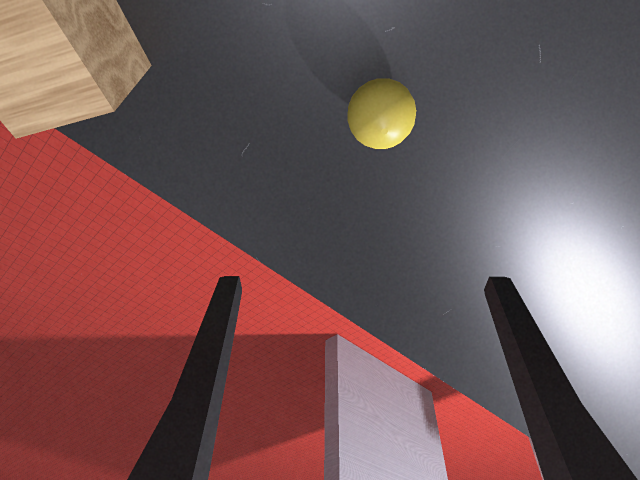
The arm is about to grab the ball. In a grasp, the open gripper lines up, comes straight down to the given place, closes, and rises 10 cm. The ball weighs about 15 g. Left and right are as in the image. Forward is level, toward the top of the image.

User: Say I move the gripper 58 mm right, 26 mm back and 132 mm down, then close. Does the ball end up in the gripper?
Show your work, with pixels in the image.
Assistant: Open fingertips: (383, 138) and (513, 137)
Their height above the table: 12 mm
Way in: a finger hits the ball at (384, 148).
Answer: No.
